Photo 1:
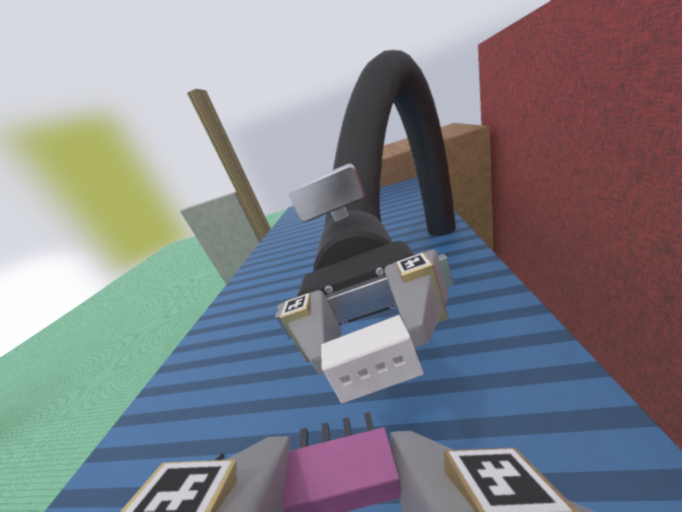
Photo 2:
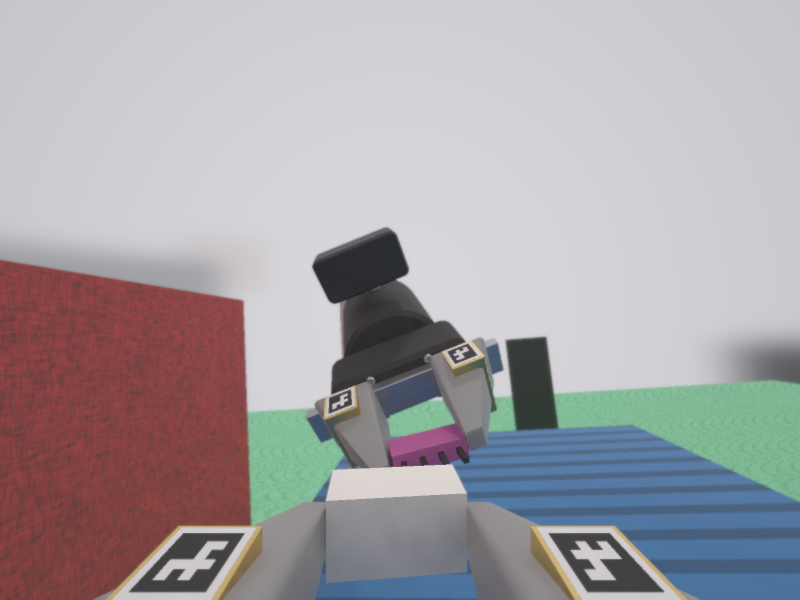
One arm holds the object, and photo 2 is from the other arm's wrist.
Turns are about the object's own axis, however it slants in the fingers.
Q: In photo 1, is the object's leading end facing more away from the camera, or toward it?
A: away

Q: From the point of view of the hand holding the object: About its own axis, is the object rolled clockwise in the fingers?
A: no

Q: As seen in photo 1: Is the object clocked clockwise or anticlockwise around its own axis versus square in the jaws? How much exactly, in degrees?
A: 10.0 deg anticlockwise
